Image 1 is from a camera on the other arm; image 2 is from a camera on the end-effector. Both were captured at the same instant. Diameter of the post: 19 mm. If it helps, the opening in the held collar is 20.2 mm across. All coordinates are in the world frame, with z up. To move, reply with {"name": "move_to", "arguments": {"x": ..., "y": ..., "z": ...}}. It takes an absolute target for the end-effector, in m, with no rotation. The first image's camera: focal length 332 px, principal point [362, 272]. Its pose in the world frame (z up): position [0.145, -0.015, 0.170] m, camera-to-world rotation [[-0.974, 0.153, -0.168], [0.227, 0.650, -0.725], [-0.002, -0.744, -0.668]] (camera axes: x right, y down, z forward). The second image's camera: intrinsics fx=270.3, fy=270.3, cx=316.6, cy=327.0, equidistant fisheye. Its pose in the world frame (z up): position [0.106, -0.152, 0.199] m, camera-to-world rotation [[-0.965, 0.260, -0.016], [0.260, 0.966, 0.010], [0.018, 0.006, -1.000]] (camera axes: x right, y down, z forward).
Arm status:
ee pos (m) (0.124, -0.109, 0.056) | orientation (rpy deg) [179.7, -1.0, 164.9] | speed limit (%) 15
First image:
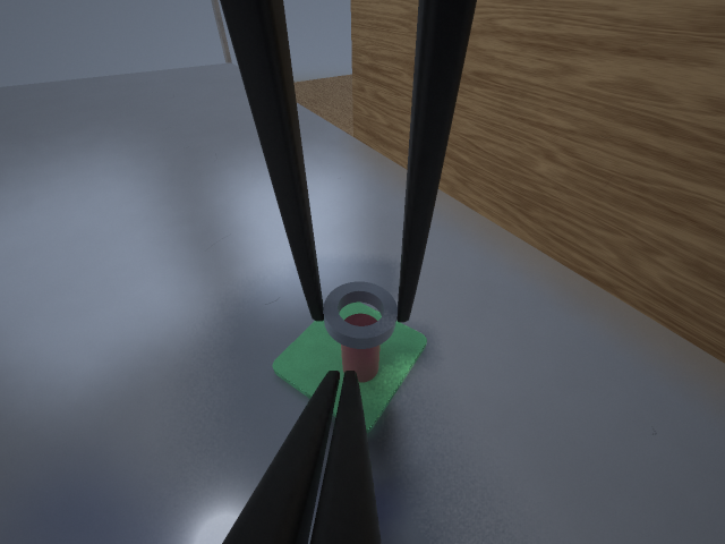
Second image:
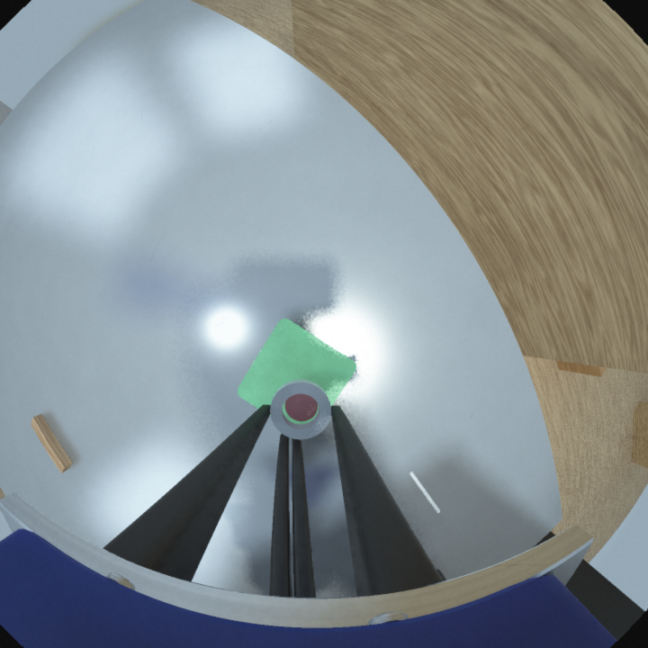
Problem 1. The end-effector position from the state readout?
(0.124, -0.109, 0.056)
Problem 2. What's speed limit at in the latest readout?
15%
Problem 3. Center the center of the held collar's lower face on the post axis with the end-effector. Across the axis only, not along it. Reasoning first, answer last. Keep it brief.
Now at (0.124, -0.109, 0.056)
Move by (0.000, 0.001, 0.000)
x: 0.124 + 0.000 = 0.124
y: -0.109 + 0.001 = -0.108
z: 0.056 + 0.000 = 0.056
Answer: {"name": "move_to", "arguments": {"x": 0.124, "y": -0.108, "z": 0.056}}
